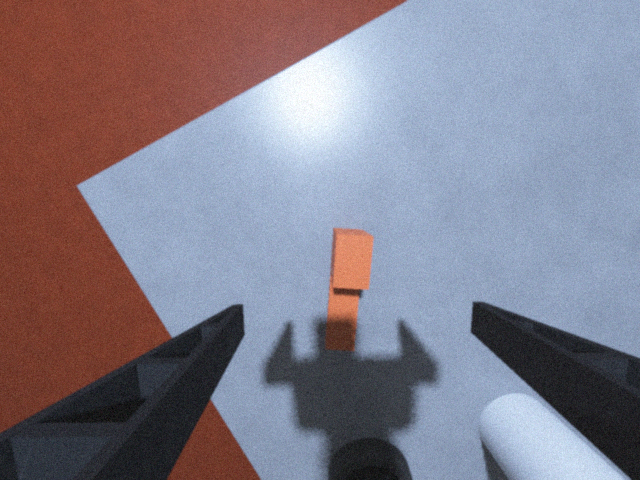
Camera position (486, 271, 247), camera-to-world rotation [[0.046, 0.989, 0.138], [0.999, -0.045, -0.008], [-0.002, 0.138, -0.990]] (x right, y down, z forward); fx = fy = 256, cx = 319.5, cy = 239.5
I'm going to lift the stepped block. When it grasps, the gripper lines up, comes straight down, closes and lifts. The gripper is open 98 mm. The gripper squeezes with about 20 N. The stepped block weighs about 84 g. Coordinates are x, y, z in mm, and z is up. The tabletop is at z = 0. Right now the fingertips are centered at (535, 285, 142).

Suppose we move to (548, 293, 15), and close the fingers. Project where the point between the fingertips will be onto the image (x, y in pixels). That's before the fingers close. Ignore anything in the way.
(347, 270)

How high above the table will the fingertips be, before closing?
15 mm

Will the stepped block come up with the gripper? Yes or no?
Yes

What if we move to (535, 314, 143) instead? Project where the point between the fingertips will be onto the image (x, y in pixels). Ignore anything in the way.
(425, 316)

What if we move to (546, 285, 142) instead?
(358, 340)

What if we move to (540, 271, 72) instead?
(323, 281)

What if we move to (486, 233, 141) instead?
(226, 209)

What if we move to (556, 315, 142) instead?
(426, 360)

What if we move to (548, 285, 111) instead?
(350, 315)

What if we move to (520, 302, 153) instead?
(405, 291)

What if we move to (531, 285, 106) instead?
(348, 282)
